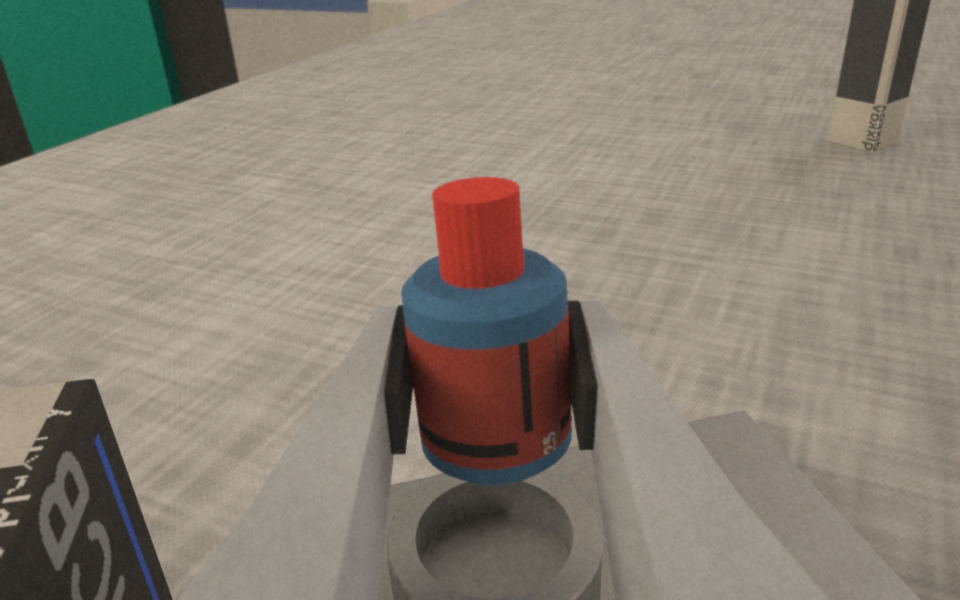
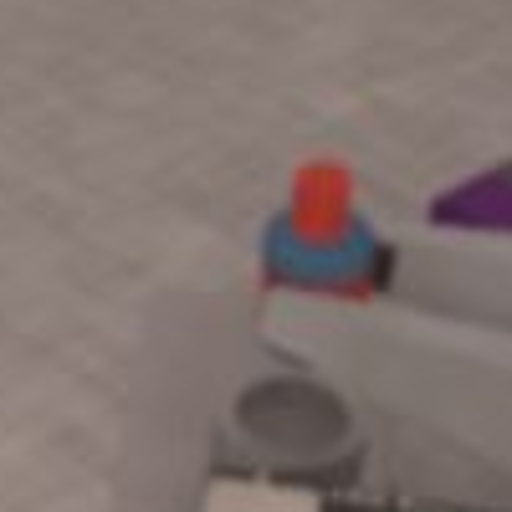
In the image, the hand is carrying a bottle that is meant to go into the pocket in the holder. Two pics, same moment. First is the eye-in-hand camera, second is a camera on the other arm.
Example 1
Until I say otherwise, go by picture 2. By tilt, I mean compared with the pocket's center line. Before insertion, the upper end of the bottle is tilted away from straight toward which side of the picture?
Left
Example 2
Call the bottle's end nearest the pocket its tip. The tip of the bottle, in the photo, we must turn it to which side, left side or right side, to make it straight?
left
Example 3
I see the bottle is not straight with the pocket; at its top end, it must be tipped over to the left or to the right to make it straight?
It must be tipped to the right.
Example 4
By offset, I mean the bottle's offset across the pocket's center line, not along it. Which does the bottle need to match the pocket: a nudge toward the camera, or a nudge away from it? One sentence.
It needs a nudge toward the camera.
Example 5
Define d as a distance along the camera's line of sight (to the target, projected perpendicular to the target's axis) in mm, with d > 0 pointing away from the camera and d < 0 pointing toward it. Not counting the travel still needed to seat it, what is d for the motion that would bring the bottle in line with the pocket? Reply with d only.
-1
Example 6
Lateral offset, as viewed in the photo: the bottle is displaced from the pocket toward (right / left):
Right
